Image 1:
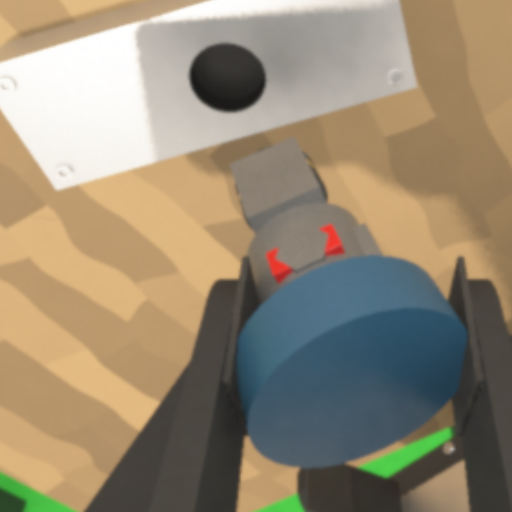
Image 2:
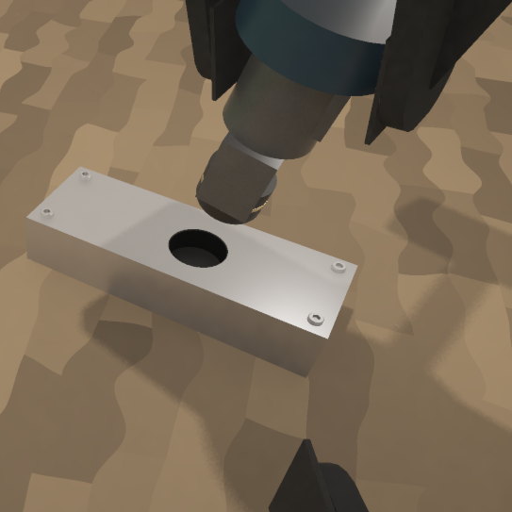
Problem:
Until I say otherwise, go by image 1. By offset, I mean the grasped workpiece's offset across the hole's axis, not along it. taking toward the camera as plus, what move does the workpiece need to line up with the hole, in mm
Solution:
+10.3 mm
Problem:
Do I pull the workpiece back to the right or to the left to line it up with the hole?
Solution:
left
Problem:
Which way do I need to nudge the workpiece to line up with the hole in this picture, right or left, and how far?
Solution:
Left, 13.2 mm
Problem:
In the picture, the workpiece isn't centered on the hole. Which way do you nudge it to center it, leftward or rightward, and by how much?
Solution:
Leftward, 13.2 mm
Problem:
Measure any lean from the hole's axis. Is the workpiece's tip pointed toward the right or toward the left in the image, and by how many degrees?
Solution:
Toward the left, 13°
